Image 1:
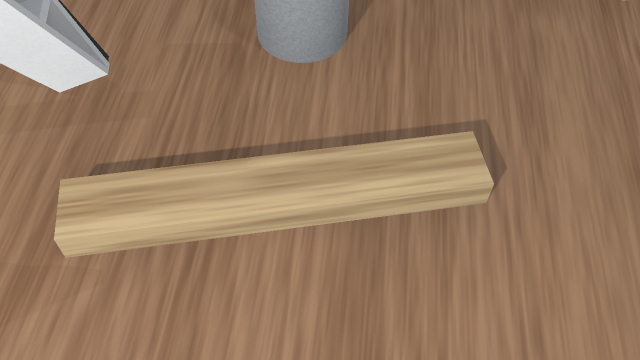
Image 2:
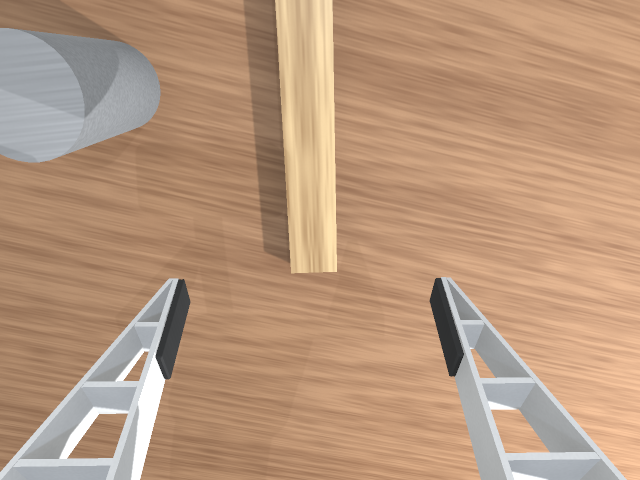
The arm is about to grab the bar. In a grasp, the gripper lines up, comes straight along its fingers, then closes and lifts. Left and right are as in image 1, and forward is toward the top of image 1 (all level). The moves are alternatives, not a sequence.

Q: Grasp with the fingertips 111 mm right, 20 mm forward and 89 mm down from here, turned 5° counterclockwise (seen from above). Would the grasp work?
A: No.

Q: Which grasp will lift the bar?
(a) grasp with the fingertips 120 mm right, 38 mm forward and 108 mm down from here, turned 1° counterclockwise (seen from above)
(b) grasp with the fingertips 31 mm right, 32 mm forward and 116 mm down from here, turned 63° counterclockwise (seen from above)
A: (a)

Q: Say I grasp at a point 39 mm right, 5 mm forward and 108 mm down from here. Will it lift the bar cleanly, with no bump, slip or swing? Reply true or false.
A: true

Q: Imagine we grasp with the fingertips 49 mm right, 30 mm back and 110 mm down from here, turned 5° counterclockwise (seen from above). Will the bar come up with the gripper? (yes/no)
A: no

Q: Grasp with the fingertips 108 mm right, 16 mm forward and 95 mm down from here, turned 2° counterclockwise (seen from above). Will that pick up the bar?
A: No

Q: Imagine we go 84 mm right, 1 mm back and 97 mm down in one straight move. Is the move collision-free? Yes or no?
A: Yes

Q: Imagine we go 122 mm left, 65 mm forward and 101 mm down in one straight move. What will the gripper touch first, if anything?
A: Nothing

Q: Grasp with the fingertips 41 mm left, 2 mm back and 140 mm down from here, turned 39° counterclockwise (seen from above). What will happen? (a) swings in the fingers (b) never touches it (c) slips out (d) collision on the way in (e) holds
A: d
